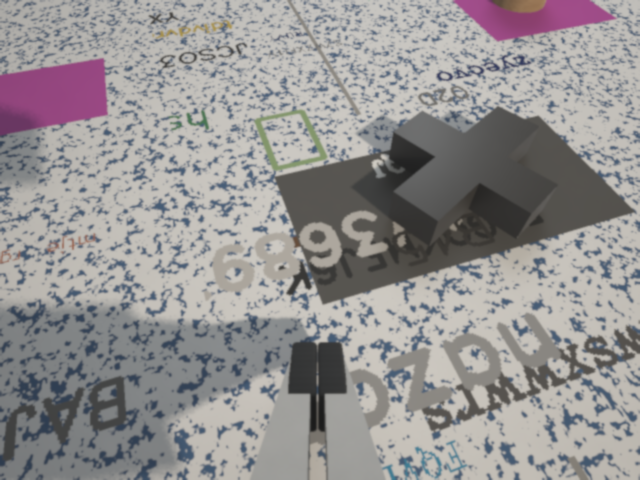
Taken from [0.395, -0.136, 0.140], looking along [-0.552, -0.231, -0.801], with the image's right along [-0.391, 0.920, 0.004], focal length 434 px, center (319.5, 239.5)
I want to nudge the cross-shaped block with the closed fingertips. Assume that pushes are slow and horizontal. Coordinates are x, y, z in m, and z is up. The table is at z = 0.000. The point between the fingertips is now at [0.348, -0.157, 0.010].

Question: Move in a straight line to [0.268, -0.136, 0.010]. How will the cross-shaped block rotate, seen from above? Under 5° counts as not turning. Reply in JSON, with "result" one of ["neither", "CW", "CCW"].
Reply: {"result": "neither"}

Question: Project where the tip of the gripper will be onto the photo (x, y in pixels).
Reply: [442, 200]

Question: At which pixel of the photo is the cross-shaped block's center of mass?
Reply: [466, 170]

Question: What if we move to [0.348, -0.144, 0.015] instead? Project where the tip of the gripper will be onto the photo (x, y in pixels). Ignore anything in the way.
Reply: [356, 367]
